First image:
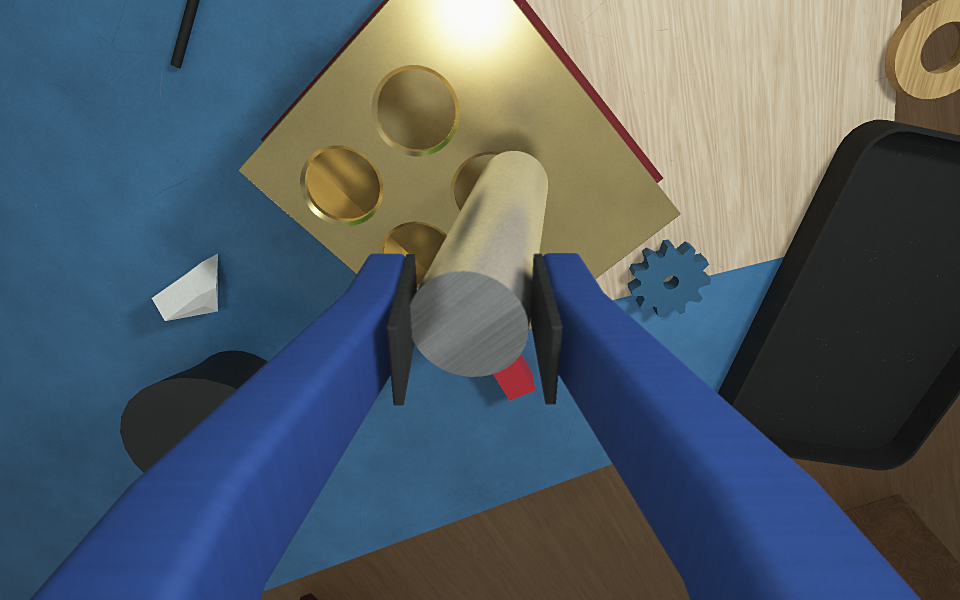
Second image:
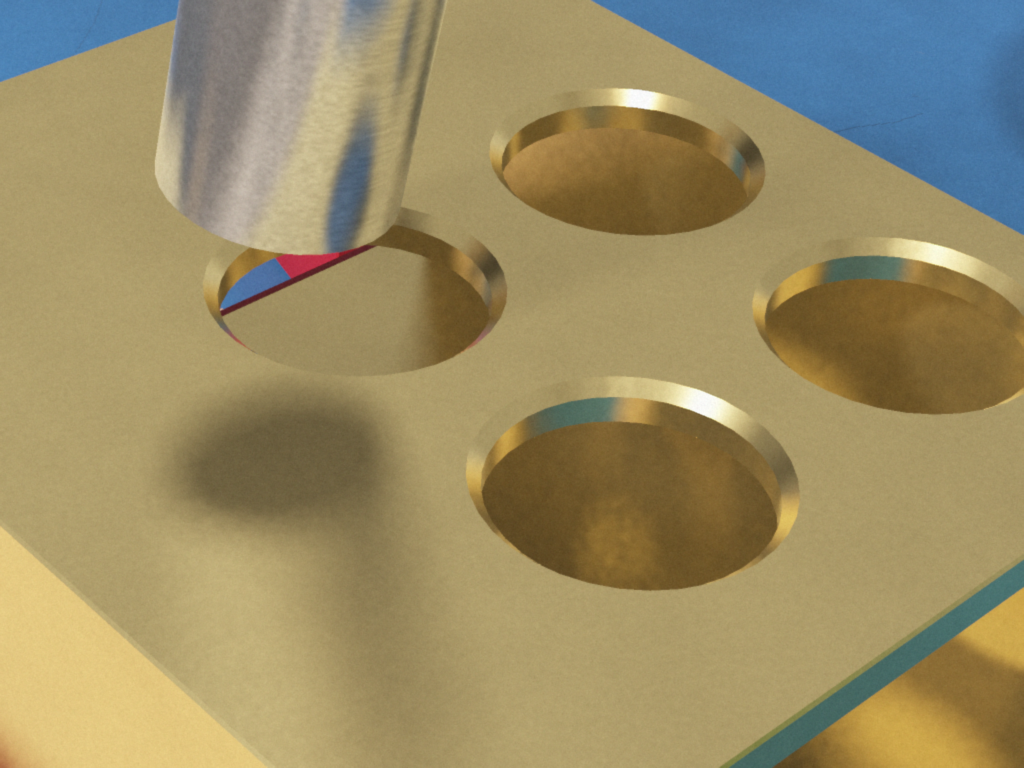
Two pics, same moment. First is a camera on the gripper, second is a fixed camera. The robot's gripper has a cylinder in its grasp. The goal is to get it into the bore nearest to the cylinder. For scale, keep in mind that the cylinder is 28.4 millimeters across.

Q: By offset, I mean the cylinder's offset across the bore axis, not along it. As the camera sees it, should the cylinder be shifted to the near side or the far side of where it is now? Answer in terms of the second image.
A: the far side
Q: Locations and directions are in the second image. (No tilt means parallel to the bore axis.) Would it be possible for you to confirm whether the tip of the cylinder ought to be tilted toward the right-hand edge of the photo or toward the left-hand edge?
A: It ought to be tilted toward the right-hand edge.
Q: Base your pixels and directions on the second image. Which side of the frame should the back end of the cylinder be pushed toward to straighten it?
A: Left
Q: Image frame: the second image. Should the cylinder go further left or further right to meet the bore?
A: right
